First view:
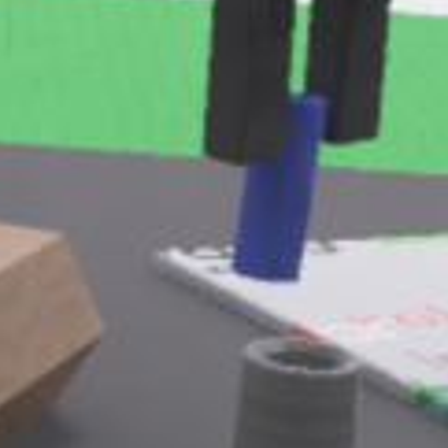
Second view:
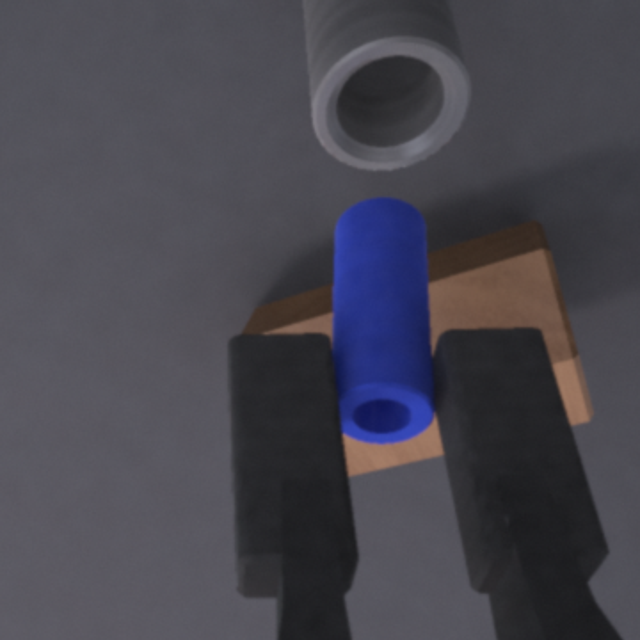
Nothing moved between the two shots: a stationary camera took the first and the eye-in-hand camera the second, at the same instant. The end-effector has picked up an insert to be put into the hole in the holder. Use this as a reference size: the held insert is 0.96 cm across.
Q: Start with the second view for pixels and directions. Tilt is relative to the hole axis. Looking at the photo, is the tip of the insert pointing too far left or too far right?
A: It's pointing too far right.
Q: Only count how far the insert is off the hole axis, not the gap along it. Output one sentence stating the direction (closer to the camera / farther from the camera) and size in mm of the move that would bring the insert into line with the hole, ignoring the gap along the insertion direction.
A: Move it 9 mm closer to the camera.
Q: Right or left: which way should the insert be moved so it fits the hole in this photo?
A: right
